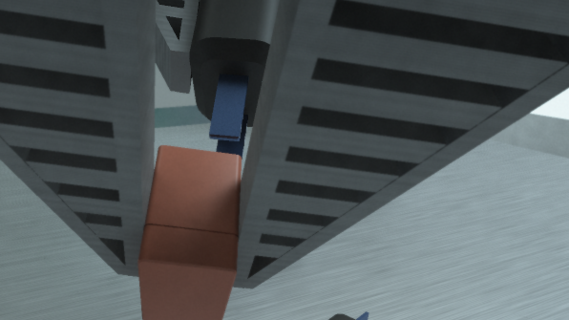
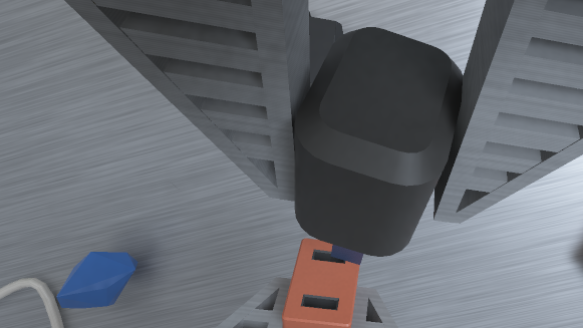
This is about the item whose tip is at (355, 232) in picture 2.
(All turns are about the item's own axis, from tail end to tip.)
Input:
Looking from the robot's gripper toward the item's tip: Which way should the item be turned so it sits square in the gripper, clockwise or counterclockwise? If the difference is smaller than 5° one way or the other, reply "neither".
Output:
counterclockwise
